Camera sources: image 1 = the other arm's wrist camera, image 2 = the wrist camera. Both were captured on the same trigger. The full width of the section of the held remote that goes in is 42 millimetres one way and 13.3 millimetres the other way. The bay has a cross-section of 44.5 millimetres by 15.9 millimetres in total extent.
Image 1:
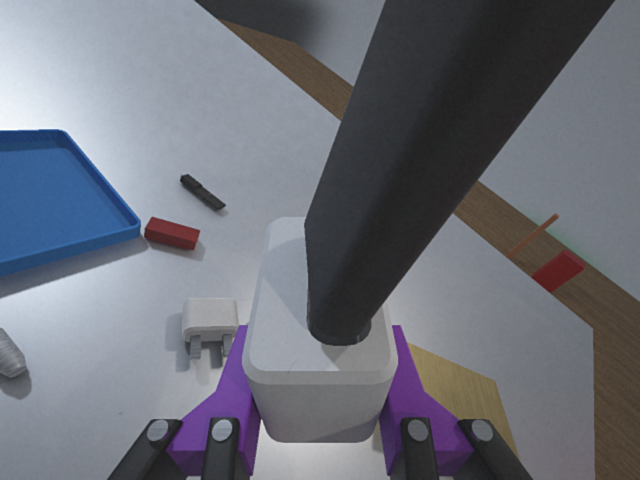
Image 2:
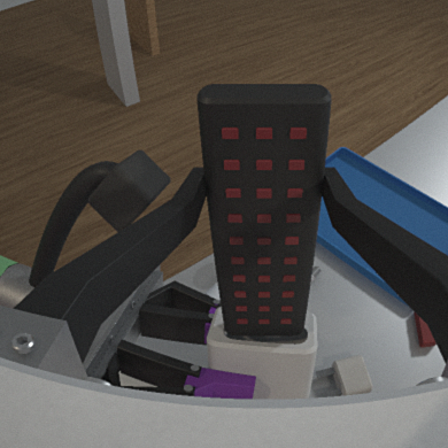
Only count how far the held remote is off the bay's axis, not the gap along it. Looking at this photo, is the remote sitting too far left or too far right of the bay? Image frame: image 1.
It's sitting too far left.
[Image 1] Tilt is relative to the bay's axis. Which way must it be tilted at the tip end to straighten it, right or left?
right
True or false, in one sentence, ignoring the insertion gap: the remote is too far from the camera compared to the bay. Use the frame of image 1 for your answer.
False, it is not too far from the camera.
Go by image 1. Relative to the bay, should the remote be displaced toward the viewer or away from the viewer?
Away from the viewer
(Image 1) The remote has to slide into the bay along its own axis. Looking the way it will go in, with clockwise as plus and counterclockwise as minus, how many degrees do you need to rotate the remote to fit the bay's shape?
+5°
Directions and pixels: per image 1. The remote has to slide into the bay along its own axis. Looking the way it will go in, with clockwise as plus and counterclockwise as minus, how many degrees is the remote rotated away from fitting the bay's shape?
-5°
